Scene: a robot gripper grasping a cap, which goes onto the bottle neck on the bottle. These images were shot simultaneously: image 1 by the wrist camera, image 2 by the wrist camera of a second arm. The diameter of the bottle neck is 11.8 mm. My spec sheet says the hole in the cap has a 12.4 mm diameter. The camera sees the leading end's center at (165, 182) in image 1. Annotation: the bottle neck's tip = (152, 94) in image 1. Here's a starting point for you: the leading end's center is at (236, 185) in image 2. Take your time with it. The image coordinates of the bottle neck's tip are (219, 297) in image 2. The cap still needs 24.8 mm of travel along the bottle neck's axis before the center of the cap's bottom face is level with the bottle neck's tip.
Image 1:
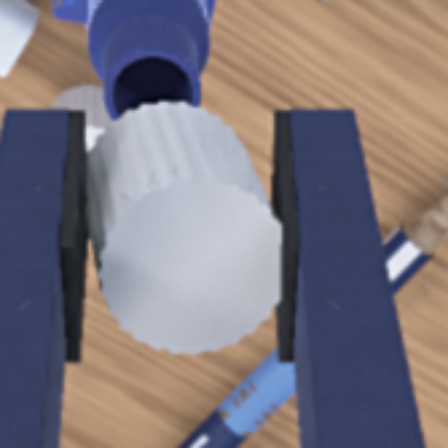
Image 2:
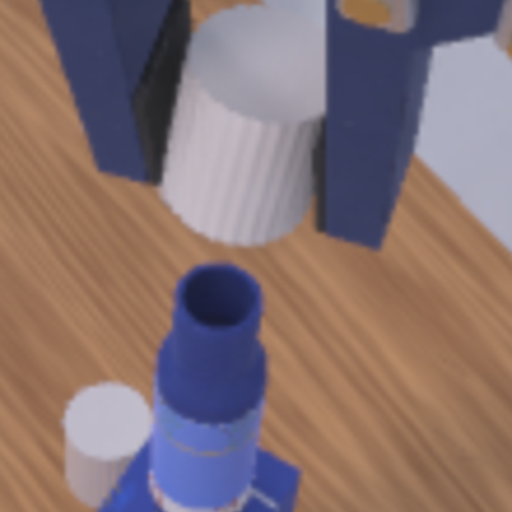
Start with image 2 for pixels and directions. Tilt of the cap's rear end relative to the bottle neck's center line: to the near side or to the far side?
Far side

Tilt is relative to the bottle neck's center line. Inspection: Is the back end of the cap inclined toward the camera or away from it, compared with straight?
The back end is inclined 1.9° away from the camera.

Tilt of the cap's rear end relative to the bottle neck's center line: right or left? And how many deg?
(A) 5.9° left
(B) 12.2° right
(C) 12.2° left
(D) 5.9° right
D
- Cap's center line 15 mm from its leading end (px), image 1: (184, 238)
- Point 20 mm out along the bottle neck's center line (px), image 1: (156, 163)
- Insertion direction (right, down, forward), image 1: [-0.04, -0.42, 0.91]
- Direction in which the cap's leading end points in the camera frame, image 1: [-0.13, -0.37, 0.92]
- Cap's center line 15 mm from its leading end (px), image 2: (257, 104)
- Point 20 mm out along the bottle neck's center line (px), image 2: (227, 206)
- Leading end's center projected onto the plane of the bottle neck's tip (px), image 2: (224, 299)
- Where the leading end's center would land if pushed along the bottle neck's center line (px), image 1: (159, 94)
